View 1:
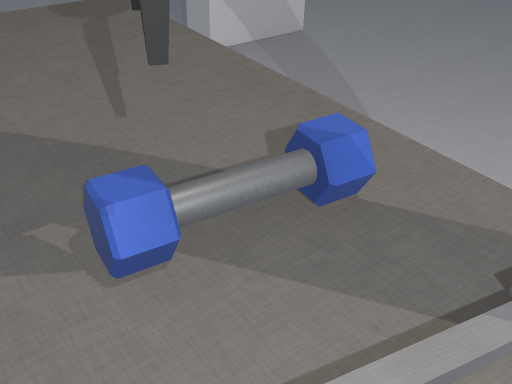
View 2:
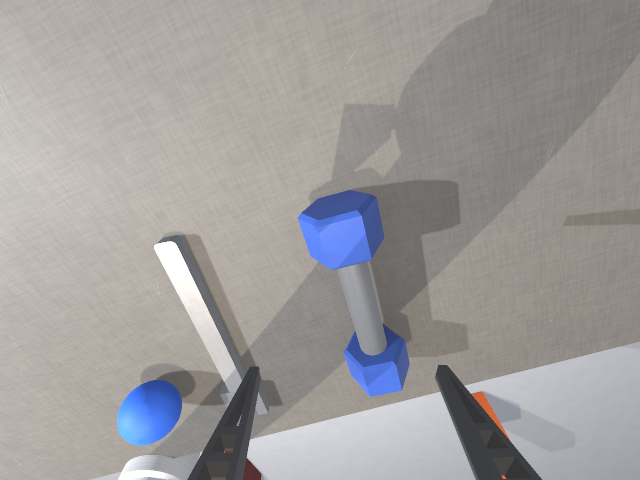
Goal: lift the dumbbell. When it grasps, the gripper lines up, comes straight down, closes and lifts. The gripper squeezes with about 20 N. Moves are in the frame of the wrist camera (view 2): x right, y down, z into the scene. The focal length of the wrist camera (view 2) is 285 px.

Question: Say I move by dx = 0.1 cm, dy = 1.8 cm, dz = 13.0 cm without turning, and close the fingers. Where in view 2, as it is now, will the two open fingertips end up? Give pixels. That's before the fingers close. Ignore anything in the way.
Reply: [292, 324] and [376, 323]

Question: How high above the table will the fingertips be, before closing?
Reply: 2.2 cm

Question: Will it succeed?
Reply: No.

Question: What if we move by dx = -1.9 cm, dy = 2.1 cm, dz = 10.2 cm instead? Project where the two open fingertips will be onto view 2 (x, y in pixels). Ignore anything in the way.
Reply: [262, 338] and [357, 338]

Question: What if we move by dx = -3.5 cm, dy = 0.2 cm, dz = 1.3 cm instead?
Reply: [188, 364] and [347, 363]

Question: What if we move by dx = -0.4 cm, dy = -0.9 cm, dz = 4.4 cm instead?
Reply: [270, 320] and [398, 320]

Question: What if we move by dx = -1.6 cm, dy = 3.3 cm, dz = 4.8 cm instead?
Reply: [249, 391] and [374, 390]
